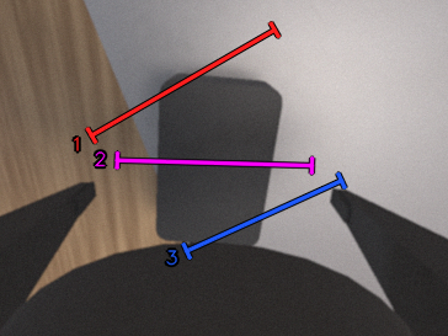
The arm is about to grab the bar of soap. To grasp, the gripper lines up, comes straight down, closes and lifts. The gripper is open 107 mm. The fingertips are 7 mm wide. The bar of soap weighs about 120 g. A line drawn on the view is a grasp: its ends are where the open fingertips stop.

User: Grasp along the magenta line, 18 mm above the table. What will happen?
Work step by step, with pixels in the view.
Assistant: Open fingertips: [117, 160] and [311, 165]
Way in: clear.
The fingers overlap it by 9 mm from their tips.
Width at the pads: 59 mm
Once gripped, the pads press on it head-on.
Weight: about 120 g
Center of mass: [214, 162], 1 mm horizontally from the middle of where it's gripped
The pads can hold that.
Answer: It's held firmly, and lifts cleanly.
